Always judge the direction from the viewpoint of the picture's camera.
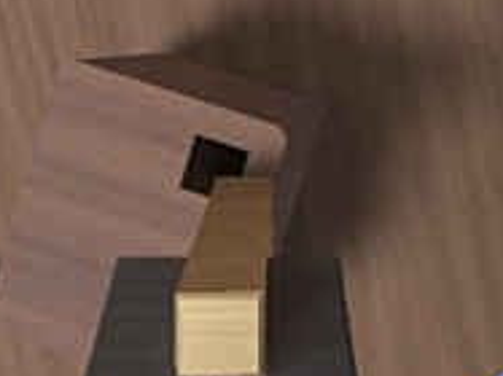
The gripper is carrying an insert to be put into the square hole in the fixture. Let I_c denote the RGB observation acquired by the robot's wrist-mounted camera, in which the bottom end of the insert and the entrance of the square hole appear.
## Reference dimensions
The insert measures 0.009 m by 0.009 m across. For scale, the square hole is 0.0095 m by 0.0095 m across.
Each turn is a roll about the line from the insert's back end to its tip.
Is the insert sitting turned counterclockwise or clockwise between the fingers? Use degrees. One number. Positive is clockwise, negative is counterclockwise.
0
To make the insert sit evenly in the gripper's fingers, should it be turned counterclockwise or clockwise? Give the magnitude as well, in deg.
0 deg
